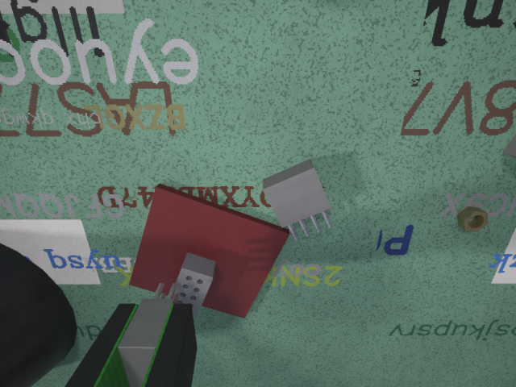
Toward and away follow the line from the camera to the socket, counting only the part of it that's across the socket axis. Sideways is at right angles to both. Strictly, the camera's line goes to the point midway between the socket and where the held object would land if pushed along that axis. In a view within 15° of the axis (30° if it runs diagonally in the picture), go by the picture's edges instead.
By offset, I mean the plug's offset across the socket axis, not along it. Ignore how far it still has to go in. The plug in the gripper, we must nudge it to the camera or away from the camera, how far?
Away from the camera, 5.0 mm.
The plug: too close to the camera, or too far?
Too close
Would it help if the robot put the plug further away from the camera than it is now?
Yes
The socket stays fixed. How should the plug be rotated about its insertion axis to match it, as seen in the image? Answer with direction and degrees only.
clockwise 22 degrees
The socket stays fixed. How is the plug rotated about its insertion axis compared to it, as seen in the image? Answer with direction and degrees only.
counterclockwise 22 degrees
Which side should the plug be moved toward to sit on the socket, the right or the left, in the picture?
right
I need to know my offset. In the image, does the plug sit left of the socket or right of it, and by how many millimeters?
Left of it, 6.5 mm
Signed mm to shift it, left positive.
-6.5 mm
